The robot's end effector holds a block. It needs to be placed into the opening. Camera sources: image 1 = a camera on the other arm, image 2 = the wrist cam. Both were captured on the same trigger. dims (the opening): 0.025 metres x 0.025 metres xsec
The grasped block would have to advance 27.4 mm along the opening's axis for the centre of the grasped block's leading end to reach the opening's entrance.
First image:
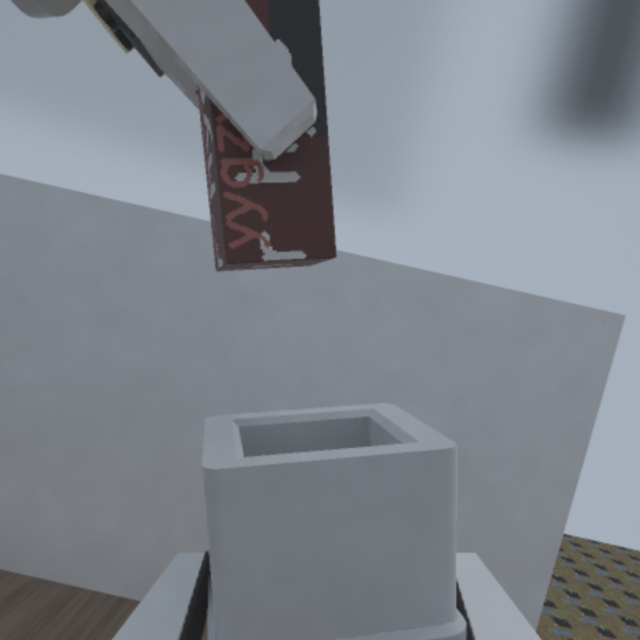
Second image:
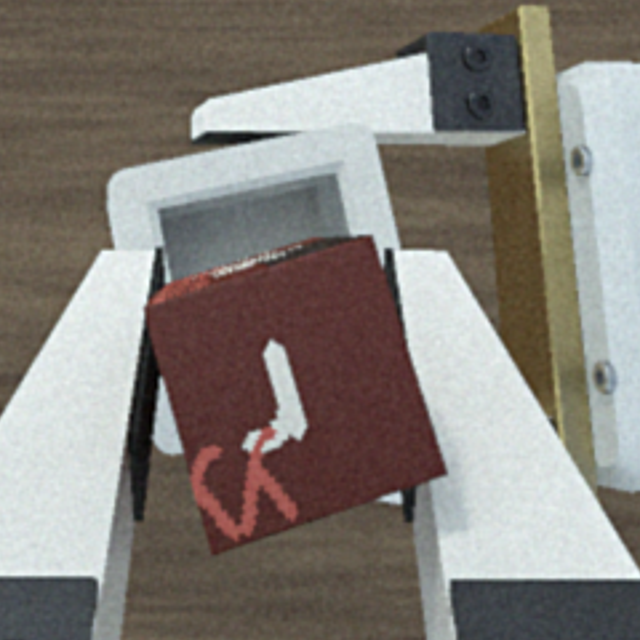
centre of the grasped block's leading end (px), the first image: [272, 265]
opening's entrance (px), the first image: [315, 429]
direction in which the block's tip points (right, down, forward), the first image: [0.07, 0.98, 0.17]
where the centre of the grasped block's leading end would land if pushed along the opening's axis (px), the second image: [245, 328]
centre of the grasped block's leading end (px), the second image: [259, 337]
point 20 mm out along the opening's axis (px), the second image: [280, 281]
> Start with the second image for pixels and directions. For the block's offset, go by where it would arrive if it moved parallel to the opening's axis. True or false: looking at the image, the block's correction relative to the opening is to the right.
True
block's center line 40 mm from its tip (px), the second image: [285, 376]
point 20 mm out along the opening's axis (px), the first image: [309, 309]
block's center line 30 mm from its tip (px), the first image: [255, 69]
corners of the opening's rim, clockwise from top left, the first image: [237, 420], [369, 410], [409, 440], [244, 455]
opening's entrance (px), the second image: [267, 282]
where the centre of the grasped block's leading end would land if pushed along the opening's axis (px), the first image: [281, 426]
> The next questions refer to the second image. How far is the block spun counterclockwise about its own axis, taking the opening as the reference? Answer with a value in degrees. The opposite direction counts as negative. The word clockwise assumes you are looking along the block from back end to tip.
+5
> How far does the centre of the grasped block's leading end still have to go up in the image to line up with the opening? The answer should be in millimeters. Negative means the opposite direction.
+6
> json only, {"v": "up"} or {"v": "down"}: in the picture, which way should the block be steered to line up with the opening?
{"v": "up"}
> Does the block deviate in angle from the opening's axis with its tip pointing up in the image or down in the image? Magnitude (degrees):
up, 2°
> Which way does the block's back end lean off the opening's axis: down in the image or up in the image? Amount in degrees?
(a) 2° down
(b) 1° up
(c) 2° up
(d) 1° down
a
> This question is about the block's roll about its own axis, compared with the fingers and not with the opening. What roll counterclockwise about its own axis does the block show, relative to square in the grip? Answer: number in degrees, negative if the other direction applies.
+17
